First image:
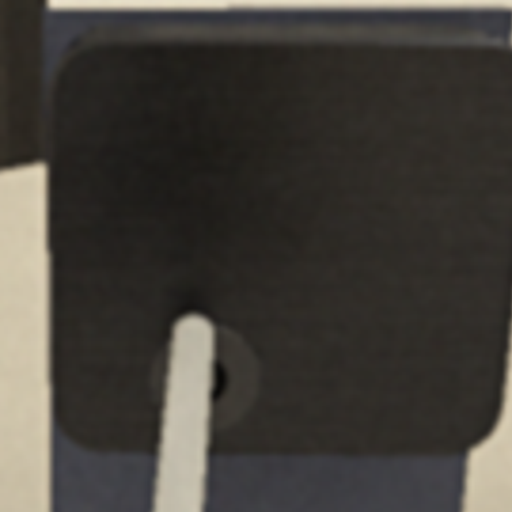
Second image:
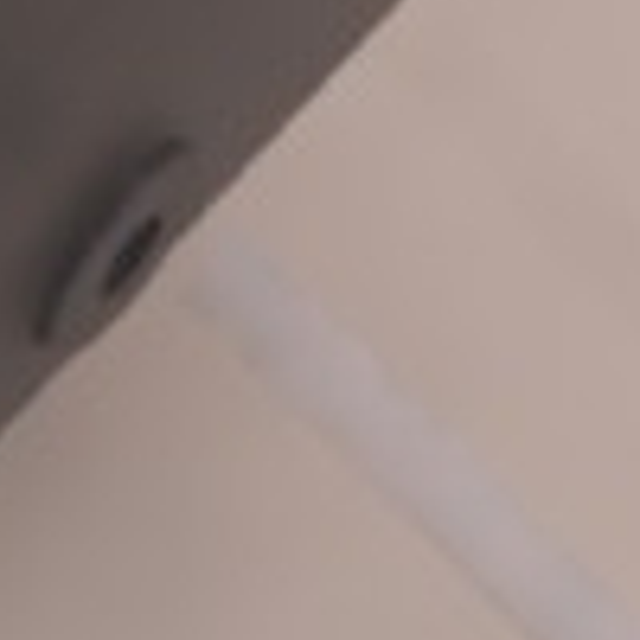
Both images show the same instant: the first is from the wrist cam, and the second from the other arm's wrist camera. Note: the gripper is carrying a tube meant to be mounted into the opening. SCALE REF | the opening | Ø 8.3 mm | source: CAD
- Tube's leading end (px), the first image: (193, 334)
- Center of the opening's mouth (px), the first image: (205, 380)
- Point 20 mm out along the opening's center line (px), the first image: (210, 415)
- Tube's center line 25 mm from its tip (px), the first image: (187, 408)
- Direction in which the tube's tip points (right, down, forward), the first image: [0.10, -0.59, 0.80]
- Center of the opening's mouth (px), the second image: (131, 256)
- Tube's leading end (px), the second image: (212, 267)
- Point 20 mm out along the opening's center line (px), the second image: (341, 402)
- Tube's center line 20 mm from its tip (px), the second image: (411, 460)
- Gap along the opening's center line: 8 mm
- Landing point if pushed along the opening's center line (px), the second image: (124, 206)
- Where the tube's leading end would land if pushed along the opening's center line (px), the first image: (192, 322)

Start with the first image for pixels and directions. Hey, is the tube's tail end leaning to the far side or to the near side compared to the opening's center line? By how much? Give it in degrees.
12.6° to the far side

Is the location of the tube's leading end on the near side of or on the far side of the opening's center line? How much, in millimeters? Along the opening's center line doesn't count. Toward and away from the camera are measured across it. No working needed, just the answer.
11 mm to the near side

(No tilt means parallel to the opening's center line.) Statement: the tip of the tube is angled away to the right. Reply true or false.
true

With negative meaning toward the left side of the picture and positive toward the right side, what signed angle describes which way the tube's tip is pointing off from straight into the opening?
+5.6°

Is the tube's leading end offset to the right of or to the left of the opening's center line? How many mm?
1 mm left

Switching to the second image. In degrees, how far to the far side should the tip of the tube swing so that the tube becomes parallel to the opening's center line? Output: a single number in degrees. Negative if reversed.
9.8

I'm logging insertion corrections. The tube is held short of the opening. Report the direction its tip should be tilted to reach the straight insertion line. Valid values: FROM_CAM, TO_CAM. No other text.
FROM_CAM

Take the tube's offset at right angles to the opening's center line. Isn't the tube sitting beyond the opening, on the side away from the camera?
No

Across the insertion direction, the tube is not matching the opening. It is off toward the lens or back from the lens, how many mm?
Toward the lens, 11 mm.
